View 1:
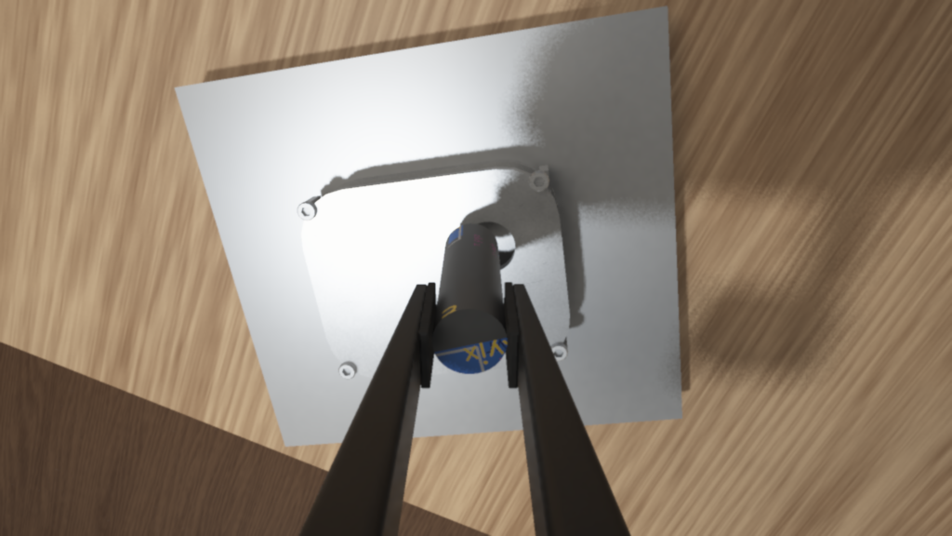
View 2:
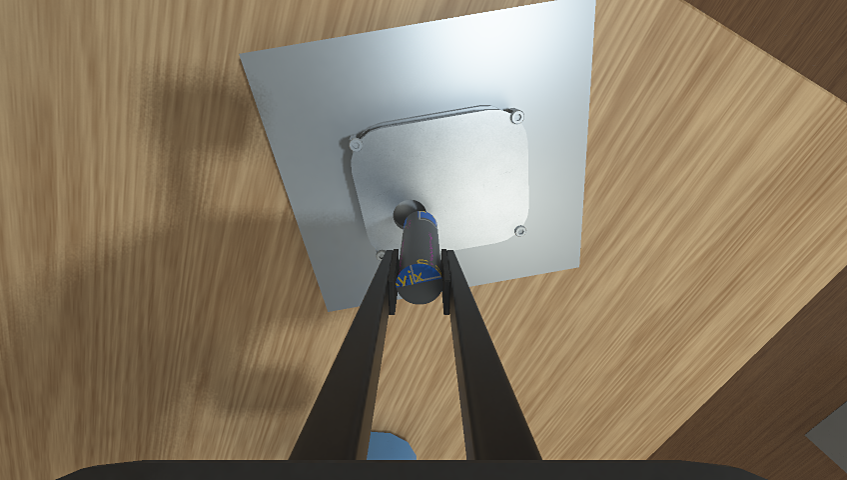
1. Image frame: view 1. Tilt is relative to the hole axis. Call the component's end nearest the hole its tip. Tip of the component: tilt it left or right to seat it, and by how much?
Right by 5.9°

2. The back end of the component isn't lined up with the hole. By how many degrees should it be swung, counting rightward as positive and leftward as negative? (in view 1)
-5.9°

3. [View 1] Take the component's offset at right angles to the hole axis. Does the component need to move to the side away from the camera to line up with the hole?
Yes

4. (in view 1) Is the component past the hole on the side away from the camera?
No

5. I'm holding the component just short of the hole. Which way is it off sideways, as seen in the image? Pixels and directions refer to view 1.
Left.

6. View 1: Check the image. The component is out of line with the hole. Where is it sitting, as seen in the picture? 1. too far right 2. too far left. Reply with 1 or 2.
2

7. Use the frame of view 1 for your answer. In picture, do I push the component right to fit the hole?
Yes

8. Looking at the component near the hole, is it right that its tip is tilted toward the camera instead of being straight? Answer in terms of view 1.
Yes
